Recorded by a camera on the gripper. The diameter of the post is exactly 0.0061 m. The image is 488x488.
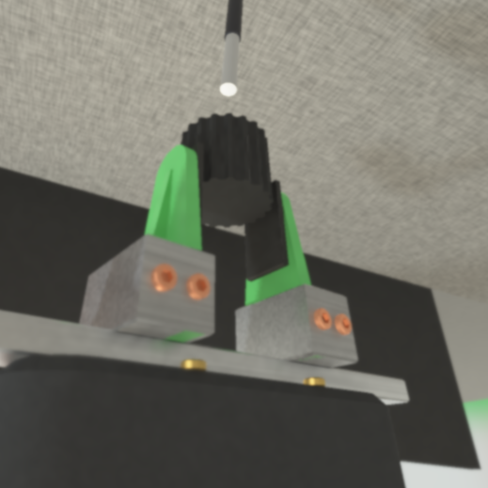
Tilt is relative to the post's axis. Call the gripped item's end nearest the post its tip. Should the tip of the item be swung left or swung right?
It should be swung right.

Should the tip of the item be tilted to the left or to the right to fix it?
The tip should be tilted to the right.

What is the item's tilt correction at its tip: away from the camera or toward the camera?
The tip needs 2.7° away from the camera.

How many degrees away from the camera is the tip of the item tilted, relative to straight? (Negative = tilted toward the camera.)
-2.7°
